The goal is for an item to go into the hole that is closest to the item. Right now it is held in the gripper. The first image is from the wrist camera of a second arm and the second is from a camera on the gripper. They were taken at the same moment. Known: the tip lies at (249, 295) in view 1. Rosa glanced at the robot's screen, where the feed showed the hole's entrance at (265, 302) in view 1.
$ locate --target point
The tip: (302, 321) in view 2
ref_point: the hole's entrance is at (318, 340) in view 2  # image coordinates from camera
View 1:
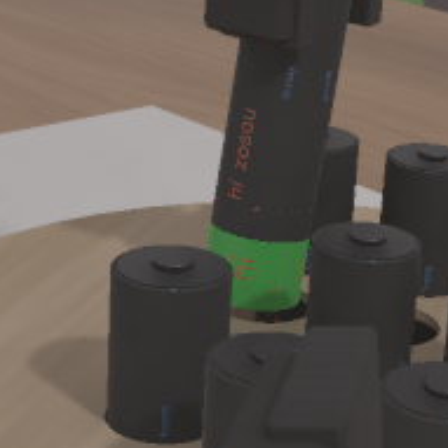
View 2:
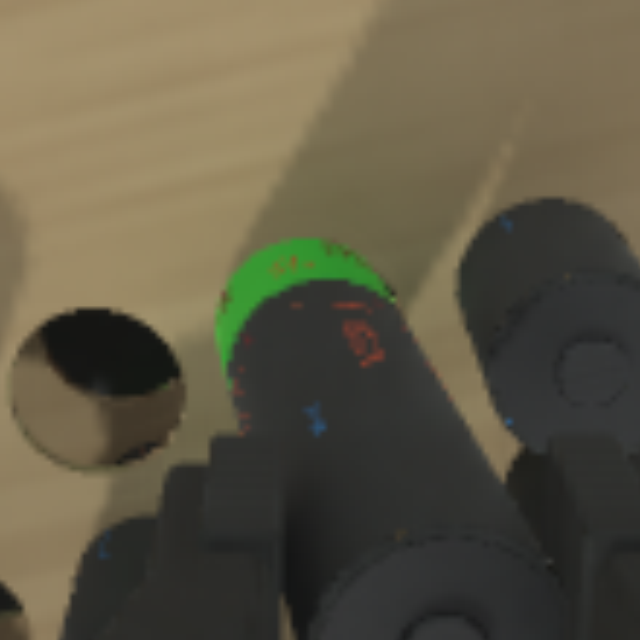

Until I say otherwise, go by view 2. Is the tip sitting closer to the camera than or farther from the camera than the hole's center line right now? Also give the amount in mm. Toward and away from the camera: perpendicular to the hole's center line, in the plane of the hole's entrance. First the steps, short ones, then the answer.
View 2: tip at (302, 321), hole at (318, 340)
View 1: tip at (249, 295), hole at (265, 302)
Let g be the gap along the axis, d the offset away from view 2's camera, and s the offset to the right in view 2
s ≈ -1.6 mm
In view 2 it looks -2.0 mm out along the axis: 0.32 g + 0.95 d + 0.01 s = -2.0
In view 1 it looks 1.1 mm out along the axis: 0.91 g - 0.2 d + 0.36 s = 1.1
Solving: g = 1.3 mm, d = -2.5 mm
So: Closer, 2.5 mm

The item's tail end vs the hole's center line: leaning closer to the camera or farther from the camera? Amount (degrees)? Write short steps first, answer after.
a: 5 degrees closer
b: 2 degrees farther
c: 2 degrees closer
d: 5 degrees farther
Tip at (302, 321)
50 mm back along its center line: (396, 545)
If it were straight, that would be at (307, 528)
The difference has a component of 22.9 px farther from the camera
At about 12.21 px/mm, that's 22.9 / 12.21 = 1.9 mm
Its tail end leans asin(1.9 / 50) = 2° that way, so its tip points closer to the camera
So: b

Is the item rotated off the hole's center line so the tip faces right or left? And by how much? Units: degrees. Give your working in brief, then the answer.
Tip at (302, 321)
50 mm back along its center line: (396, 545)
If it were straight, that would be at (307, 528)
The difference has a component of 88.7 px right
At about 13.45 px/mm, that's 88.7 / 13.45 = 6.6 mm
Its tail end leans asin(6.6 / 50) = 8° that way, so its tip points left
So: Left, 8 degrees

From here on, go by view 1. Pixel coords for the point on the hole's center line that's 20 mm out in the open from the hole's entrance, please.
(271, 202)

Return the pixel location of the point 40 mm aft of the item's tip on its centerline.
(284, 88)

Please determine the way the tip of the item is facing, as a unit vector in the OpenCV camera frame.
[-0.21, 0.95, 0.24]

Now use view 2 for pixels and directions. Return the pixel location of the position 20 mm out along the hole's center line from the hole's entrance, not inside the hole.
(322, 408)

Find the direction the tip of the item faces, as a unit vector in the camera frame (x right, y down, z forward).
[-0.13, -0.35, 0.93]

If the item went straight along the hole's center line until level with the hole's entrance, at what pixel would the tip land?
(302, 318)

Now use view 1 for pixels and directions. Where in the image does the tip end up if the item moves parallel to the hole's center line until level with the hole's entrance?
(249, 301)
